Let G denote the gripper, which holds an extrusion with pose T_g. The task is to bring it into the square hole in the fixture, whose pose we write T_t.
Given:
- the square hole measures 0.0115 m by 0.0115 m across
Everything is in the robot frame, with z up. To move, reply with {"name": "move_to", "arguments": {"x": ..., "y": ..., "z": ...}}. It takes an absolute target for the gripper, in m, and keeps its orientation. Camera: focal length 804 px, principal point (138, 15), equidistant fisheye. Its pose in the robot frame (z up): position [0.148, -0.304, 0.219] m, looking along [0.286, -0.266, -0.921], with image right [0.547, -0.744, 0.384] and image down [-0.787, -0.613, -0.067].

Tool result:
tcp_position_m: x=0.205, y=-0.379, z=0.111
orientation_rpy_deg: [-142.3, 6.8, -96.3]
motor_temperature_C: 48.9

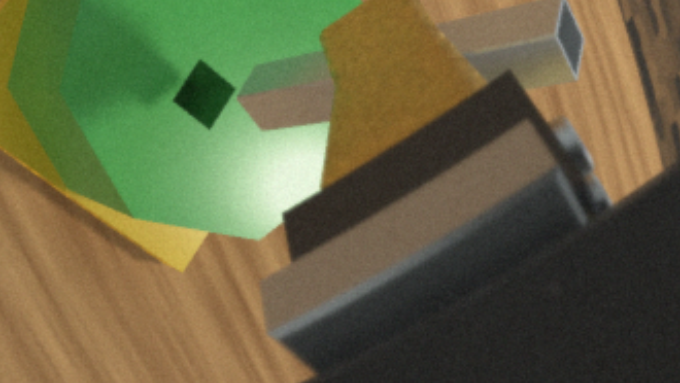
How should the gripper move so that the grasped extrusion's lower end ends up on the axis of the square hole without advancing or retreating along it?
{"name": "move_to", "arguments": {"x": 0.204, "y": -0.377, "z": 0.111}}
